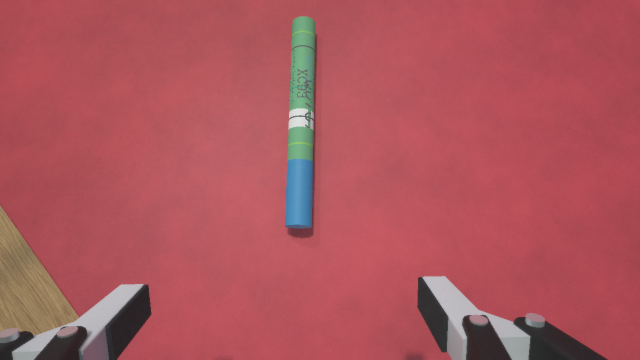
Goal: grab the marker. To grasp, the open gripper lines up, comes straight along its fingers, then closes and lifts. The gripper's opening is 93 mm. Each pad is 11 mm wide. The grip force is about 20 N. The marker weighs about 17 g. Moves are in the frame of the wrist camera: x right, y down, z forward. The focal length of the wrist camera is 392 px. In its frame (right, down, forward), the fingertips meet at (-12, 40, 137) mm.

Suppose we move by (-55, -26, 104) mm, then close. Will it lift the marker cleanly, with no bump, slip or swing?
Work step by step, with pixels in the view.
Open fingertips: (134, 205) and (287, 202)
Their height above the table: 5 mm
Way in: a finger hits the marker at (298, 217).
Answer: No

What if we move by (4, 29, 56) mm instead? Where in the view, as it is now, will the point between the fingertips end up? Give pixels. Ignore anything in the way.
(302, 321)

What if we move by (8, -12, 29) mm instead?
(309, 246)

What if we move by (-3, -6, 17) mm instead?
(280, 268)

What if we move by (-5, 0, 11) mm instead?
(274, 286)

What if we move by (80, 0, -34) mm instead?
(577, 333)

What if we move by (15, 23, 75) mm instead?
(324, 296)

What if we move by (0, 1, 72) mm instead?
(297, 257)

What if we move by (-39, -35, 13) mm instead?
(186, 195)
